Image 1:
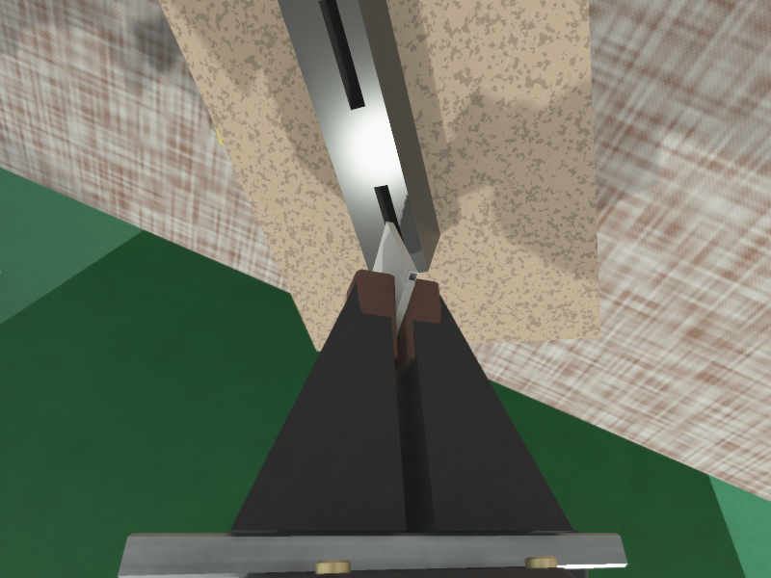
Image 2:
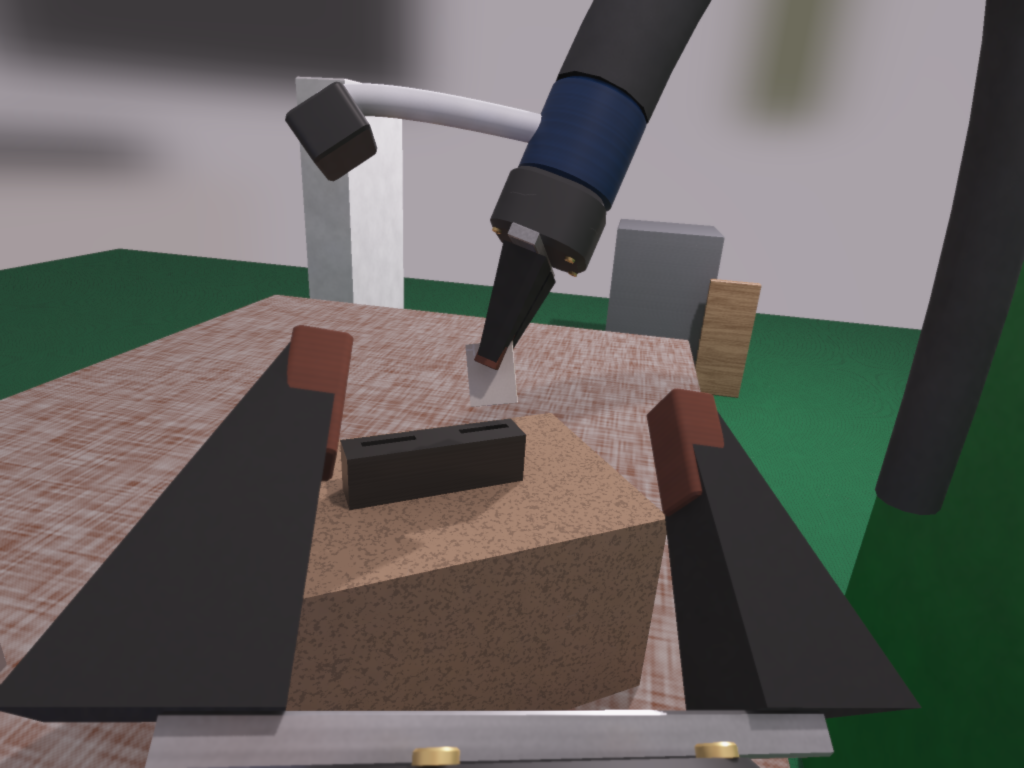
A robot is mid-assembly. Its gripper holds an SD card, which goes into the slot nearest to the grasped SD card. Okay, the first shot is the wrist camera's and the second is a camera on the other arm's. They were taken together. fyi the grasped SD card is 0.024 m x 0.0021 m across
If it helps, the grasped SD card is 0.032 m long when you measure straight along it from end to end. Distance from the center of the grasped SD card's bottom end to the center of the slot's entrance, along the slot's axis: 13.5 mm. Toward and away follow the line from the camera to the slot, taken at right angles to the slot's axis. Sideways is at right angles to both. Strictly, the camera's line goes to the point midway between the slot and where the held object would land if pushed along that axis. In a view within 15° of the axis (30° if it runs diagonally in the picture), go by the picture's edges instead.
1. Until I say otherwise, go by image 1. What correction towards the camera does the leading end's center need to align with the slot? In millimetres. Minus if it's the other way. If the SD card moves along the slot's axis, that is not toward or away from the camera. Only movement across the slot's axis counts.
4.5
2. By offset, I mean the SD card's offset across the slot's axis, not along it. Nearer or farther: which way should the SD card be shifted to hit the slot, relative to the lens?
Nearer
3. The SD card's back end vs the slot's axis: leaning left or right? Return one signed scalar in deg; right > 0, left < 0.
19.4
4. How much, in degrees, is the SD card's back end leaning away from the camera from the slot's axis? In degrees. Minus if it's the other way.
-15.5
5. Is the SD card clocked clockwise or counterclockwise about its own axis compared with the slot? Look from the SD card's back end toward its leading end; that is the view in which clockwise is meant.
clockwise
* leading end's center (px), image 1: (379, 259)
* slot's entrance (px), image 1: (391, 225)
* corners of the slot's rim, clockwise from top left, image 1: (373, 187), (387, 184), (408, 260), (395, 262)
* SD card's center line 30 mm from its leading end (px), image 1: (398, 312)
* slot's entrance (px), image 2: (483, 428)
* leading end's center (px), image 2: (494, 404)
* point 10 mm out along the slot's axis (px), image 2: (484, 410)
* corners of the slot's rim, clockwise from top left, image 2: (458, 429), (505, 423), (509, 427), (461, 433)
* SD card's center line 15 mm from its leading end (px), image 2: (491, 375)
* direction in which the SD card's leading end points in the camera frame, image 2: [0.09, 1.00, -0.03]
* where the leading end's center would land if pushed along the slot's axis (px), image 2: (493, 428)
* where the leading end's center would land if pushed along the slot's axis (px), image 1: (390, 238)
